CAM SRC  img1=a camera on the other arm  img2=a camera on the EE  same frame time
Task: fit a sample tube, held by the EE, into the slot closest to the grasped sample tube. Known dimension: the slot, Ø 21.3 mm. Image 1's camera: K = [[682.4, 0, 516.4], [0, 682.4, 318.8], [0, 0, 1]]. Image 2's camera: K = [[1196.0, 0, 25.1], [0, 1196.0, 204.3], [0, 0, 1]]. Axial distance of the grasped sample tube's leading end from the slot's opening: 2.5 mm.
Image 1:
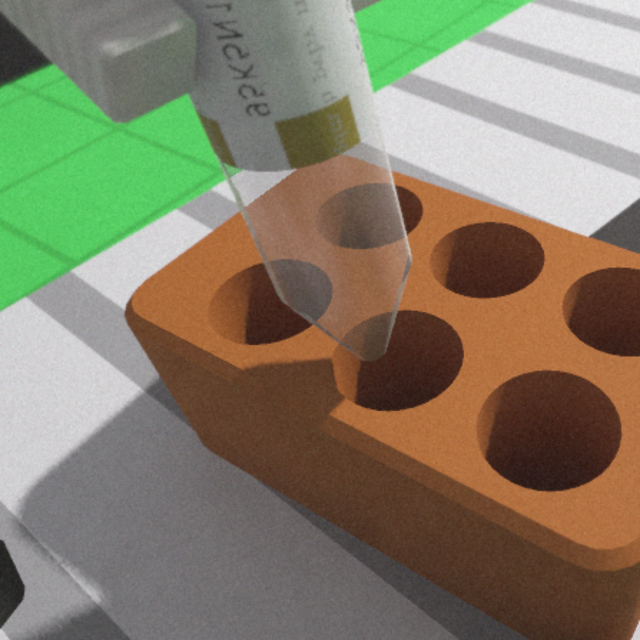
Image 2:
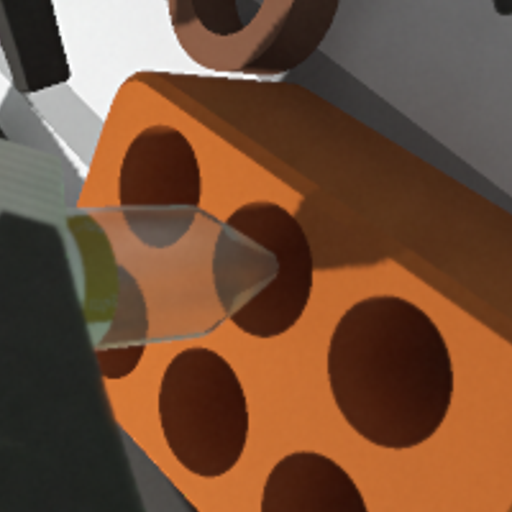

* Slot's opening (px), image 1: (397, 357)
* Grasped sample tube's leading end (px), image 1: (371, 350)
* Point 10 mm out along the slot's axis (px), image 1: (388, 314)
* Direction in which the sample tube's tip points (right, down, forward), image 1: [0.08, 0.70, 0.71]
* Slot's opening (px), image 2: (260, 269)
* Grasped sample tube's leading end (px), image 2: (266, 266)
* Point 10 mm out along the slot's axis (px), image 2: (213, 270)
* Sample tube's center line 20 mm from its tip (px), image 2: (172, 272)
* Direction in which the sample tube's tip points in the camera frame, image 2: [0.79, -0.01, 0.62]
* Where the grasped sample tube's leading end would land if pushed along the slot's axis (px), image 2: (277, 265)
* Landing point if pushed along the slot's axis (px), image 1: (374, 360)
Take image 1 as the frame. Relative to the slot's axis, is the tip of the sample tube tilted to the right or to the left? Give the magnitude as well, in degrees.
2.8 degrees right
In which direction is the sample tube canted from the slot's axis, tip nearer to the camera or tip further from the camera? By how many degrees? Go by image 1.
1.9 degrees nearer
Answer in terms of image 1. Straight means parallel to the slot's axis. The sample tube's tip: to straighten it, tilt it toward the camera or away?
Away, by 1.9°.
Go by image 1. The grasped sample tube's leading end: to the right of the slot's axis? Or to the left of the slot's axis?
Left
